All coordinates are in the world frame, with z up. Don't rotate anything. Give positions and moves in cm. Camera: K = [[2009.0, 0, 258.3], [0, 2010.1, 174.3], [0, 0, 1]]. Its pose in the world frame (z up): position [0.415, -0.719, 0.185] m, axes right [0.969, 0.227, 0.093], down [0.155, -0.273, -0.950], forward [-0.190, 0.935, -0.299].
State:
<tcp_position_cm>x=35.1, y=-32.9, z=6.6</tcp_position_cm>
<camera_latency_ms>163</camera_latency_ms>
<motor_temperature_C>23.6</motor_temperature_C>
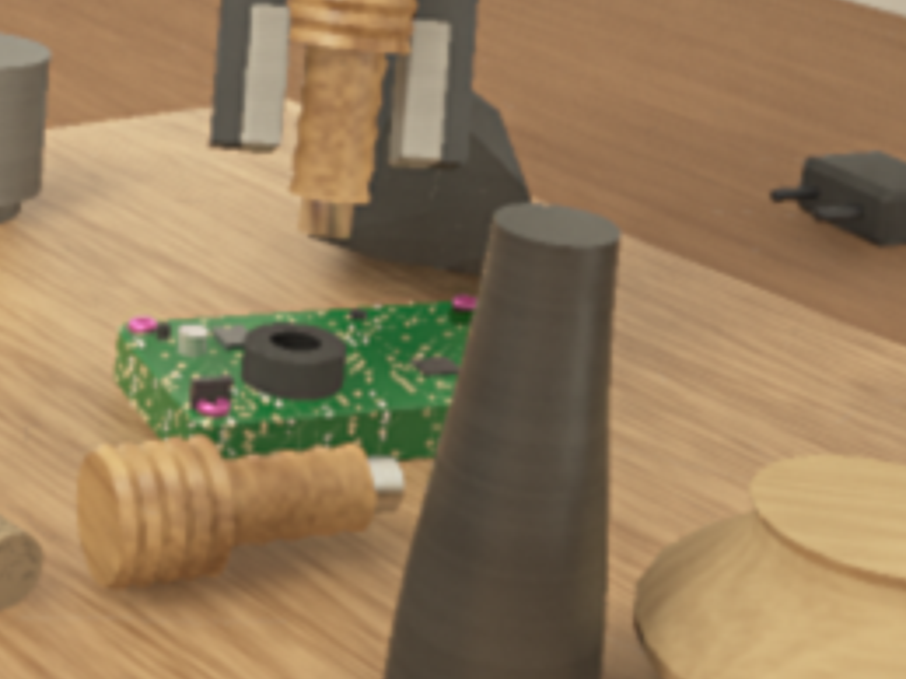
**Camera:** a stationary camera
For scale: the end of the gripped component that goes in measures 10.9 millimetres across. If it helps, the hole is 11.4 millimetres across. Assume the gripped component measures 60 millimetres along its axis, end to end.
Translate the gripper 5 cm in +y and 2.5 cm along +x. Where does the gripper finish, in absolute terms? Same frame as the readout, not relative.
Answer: x=37.6, y=-27.9, z=6.6
